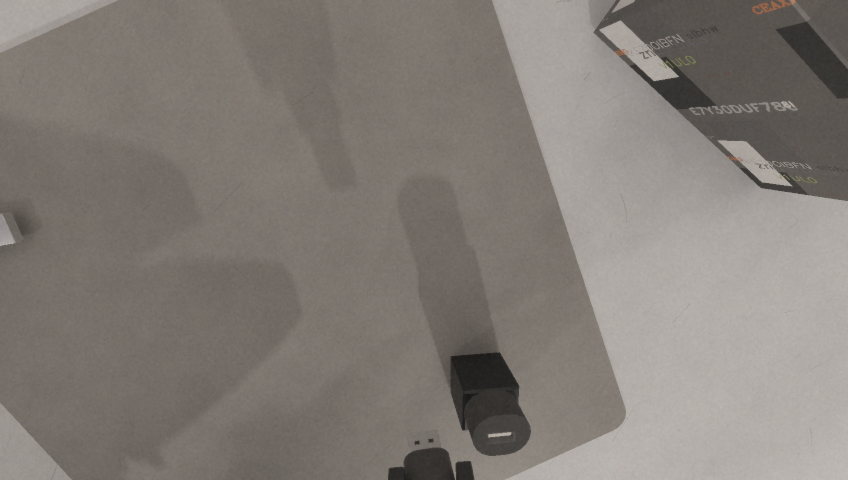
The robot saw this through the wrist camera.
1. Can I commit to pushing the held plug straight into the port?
Not yet. Twist the held plug 3.1° clockwise, as seen from its back end. Move the held plug 30 mm to the right and 14 mm away from the viewer. Then push it straight in.
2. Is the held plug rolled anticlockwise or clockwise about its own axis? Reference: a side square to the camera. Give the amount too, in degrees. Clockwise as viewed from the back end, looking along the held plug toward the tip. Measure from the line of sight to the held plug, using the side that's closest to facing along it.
Clockwise, 4.0°
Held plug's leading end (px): (422, 435)
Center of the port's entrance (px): (500, 438)
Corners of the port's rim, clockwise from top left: (485, 434), (515, 431), (514, 441), (485, 444)
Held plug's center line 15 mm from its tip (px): (427, 466)
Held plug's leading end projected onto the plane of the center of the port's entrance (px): (422, 433)
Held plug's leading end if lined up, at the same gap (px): (501, 440)
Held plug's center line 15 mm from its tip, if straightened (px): (427, 466)
